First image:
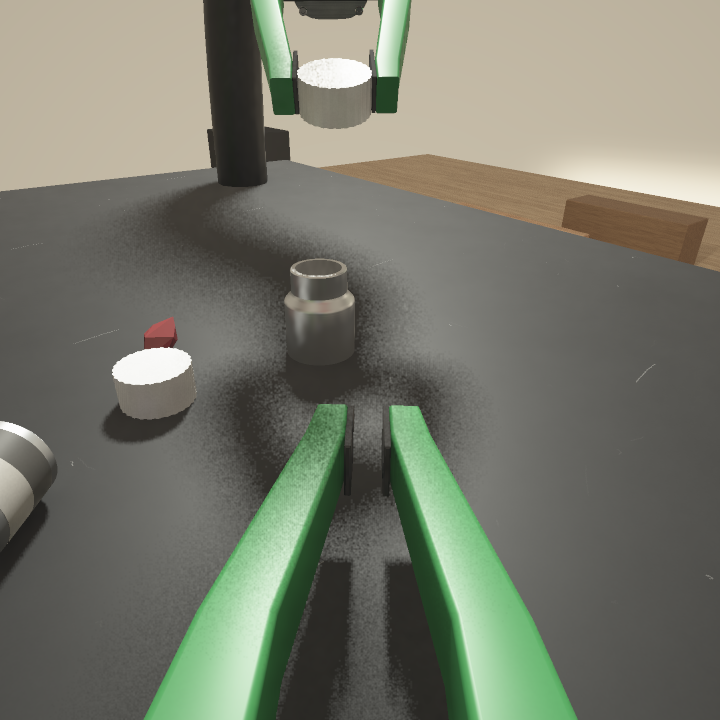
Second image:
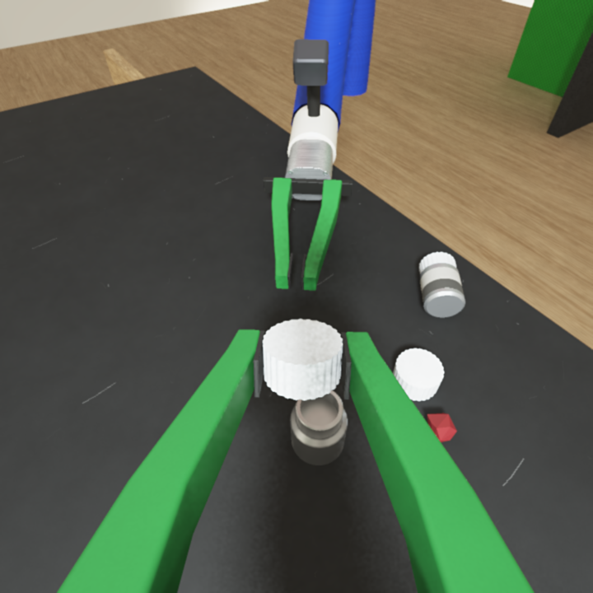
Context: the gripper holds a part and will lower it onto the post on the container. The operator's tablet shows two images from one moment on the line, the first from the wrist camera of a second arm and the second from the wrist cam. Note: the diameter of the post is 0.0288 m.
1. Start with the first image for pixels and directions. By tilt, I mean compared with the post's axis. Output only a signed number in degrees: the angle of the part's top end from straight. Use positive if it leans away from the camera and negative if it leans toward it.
-20
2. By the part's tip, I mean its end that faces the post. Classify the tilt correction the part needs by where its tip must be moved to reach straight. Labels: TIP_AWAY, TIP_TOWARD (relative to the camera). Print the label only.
TIP_TOWARD
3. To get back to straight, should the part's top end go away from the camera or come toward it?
Away
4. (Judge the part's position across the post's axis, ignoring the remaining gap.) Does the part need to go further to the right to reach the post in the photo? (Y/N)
N
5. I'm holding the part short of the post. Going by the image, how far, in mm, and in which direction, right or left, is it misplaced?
9.8 mm, right
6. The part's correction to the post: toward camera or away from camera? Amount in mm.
Toward camera, 18.7 mm.
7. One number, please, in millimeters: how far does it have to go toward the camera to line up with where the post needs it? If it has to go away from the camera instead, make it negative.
+18.7 mm
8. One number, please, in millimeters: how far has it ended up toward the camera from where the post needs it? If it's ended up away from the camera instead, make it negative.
-18.7 mm
